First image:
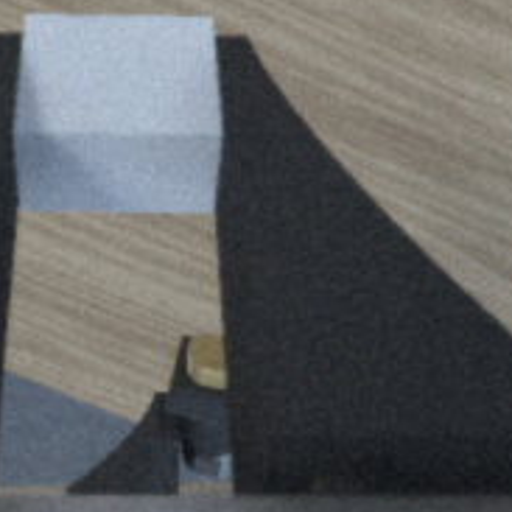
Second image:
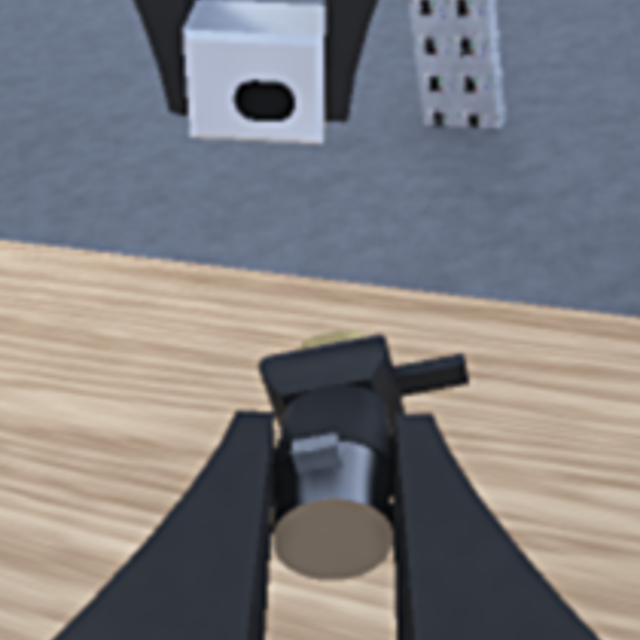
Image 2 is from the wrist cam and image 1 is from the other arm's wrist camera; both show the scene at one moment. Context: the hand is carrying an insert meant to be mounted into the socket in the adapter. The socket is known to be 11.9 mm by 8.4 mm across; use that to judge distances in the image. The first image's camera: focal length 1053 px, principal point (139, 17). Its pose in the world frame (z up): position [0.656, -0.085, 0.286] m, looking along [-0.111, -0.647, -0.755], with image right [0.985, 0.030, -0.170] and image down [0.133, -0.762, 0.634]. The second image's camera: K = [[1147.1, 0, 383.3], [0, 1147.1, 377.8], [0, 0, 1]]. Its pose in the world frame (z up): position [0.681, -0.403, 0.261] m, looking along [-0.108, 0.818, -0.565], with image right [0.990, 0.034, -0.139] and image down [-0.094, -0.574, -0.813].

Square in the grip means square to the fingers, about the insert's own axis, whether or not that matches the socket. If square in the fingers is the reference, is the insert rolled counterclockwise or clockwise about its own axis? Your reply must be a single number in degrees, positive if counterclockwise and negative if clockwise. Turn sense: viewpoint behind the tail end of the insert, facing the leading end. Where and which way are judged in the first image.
14
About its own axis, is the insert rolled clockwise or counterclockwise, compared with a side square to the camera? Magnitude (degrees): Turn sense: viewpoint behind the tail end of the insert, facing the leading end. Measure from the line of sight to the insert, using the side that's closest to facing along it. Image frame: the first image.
Counterclockwise, 9 deg
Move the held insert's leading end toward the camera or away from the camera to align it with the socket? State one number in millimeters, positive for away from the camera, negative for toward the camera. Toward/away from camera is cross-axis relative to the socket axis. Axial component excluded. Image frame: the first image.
-8.8
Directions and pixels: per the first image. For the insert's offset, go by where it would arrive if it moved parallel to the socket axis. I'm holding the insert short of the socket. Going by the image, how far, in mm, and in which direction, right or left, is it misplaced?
17.0 mm, right
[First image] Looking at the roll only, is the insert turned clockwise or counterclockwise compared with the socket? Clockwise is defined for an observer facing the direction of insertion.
Counterclockwise
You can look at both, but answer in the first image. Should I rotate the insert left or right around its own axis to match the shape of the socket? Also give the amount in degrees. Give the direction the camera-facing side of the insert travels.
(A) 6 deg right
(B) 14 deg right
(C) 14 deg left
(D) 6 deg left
B
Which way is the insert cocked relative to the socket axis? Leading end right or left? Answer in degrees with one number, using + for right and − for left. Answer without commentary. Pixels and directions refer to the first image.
-3
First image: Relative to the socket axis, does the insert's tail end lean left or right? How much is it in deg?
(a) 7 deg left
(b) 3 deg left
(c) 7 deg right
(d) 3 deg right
d
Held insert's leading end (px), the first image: (217, 352)
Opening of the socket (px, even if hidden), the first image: (130, 145)
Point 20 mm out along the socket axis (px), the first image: (128, 229)
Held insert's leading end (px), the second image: (336, 353)
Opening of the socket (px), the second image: (264, 101)
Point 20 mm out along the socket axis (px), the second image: (252, 149)
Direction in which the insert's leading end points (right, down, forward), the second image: [-0.02, -0.59, 0.81]
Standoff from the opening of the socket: 69.5 mm
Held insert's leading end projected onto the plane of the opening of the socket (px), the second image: (358, 139)
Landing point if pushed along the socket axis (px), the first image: (251, 110)
